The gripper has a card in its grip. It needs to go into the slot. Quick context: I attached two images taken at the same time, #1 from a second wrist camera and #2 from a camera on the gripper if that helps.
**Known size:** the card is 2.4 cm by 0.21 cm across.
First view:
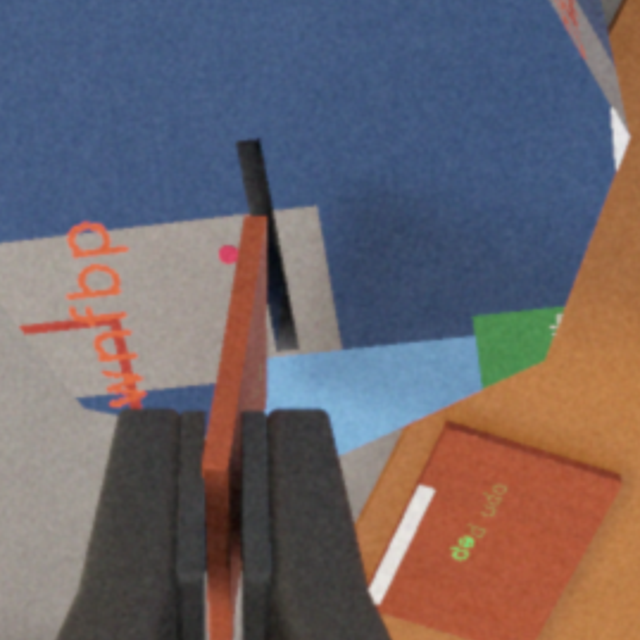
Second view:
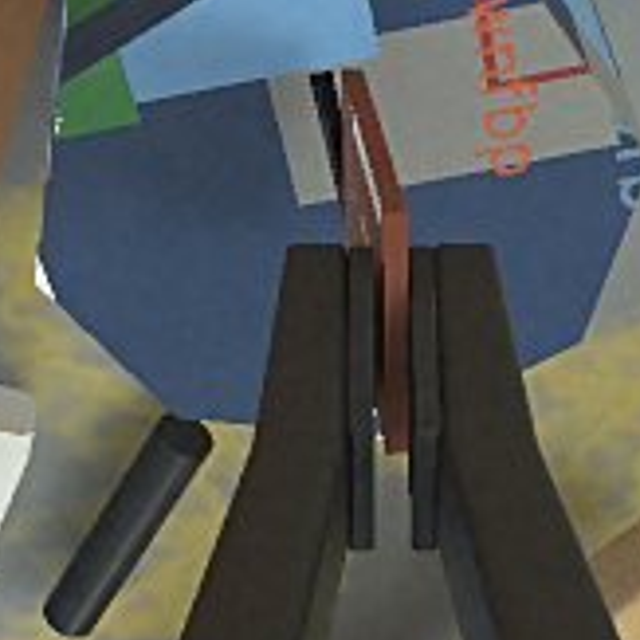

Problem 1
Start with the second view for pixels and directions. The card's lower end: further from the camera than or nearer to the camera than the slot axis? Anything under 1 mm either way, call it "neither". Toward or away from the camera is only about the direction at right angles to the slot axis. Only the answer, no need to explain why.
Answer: Nearer

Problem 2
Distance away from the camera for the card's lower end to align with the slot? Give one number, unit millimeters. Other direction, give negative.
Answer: 3.1

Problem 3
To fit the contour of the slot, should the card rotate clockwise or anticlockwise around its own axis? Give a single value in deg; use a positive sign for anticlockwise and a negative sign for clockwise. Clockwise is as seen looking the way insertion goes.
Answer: 10

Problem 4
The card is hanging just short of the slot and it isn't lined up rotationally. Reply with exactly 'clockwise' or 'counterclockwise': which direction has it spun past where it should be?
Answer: clockwise

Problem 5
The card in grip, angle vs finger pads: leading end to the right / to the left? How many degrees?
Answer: Left, 7°

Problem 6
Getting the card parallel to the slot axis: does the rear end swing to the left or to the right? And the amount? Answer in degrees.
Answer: Left, 3°

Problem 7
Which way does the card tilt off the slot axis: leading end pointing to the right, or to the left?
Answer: Left

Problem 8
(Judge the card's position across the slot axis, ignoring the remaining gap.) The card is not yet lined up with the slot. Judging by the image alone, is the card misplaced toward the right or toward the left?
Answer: Toward the right

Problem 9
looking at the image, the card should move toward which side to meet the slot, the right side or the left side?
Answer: the left side

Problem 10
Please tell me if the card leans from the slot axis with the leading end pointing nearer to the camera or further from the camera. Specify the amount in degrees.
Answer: Further, 11°

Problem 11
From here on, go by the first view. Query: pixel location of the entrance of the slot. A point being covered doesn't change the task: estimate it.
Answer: (268, 248)

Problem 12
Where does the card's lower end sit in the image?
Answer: (256, 309)

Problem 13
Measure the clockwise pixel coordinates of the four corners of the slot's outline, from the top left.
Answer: (235, 141), (260, 138), (299, 349), (276, 351)

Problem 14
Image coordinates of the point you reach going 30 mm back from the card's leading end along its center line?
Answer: (220, 544)

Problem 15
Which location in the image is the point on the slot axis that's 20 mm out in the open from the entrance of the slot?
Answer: (254, 359)

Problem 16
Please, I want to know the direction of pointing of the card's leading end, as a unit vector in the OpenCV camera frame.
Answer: [0.12, -0.69, 0.71]

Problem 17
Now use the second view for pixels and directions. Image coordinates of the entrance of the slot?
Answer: (342, 166)

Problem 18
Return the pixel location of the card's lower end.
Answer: (354, 177)

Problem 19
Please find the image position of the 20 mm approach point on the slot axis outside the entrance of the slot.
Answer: (357, 288)

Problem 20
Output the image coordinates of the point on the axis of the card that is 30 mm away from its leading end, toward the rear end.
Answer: (394, 327)

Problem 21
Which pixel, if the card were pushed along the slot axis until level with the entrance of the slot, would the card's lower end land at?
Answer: (349, 141)

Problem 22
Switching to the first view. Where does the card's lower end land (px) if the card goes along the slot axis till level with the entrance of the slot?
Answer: (260, 276)

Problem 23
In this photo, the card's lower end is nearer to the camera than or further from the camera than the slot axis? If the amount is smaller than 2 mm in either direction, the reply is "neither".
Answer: Further

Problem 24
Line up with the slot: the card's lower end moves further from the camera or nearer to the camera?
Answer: Nearer
